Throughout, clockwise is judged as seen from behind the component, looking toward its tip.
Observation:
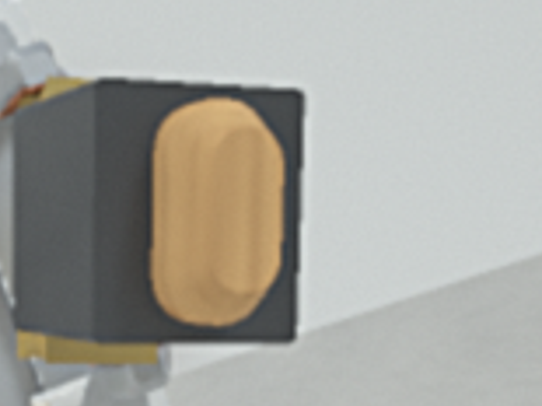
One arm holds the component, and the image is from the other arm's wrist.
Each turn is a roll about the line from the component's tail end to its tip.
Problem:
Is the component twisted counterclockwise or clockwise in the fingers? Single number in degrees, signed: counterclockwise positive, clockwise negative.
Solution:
20

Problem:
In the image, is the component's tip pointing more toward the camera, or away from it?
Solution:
toward

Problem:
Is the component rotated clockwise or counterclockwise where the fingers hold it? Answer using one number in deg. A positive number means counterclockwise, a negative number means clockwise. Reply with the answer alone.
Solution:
20
